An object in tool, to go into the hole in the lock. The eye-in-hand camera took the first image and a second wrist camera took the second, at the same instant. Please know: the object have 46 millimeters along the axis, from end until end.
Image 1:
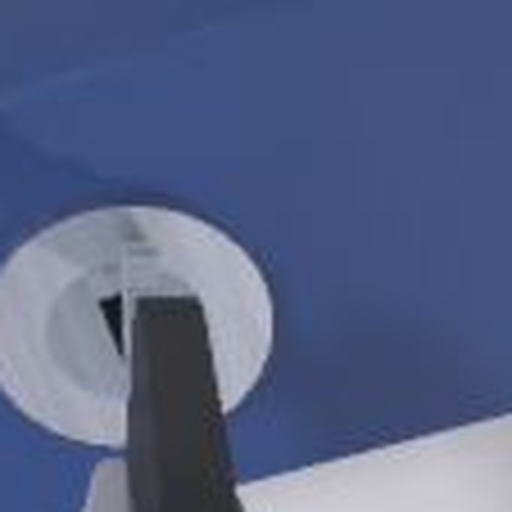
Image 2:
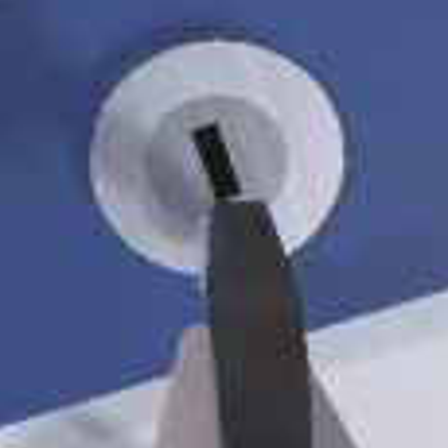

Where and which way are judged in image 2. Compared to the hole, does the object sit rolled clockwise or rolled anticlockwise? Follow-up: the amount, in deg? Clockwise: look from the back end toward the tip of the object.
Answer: clockwise, 20 deg
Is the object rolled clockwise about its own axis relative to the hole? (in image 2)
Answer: yes
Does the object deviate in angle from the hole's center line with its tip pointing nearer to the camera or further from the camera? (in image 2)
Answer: further
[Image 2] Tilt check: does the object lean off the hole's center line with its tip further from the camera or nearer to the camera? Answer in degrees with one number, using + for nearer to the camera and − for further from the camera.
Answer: -3
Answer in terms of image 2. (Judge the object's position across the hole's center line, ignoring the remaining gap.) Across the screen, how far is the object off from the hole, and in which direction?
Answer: 1.9 mm to the left
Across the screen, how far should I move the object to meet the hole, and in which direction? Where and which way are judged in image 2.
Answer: 1.9 mm to the right
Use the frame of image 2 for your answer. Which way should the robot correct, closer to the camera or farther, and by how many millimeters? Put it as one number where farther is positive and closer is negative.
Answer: -7.7 mm
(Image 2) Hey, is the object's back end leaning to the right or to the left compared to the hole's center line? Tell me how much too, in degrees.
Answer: right, 1 deg
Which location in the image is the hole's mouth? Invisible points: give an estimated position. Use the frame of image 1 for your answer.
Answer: (127, 332)
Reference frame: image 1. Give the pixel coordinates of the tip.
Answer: (137, 255)
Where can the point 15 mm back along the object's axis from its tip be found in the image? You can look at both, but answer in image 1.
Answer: (149, 376)
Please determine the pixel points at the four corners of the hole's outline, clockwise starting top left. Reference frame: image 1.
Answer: (96, 299), (128, 290), (157, 365), (126, 373)
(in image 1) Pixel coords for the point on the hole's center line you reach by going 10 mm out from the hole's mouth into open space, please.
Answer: (134, 406)
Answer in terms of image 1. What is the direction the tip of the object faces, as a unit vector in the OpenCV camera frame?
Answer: [0.03, -0.50, 0.87]
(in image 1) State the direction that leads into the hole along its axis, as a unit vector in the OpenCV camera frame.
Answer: [0.02, -0.44, 0.90]
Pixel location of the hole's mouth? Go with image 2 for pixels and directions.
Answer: (216, 162)
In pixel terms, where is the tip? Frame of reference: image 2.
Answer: (210, 241)
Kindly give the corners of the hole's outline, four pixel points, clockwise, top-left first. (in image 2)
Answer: (189, 130), (216, 121), (243, 194), (216, 203)
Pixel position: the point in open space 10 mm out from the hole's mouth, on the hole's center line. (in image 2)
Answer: (225, 205)
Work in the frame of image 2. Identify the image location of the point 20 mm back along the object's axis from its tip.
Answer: (229, 340)
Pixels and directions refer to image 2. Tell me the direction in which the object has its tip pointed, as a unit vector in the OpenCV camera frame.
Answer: [0.01, -0.23, 0.97]
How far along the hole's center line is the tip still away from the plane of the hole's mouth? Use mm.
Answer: 0.7 mm
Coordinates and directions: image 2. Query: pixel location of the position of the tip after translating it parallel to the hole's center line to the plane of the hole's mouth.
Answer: (209, 238)
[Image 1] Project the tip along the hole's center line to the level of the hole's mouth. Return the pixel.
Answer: (136, 250)
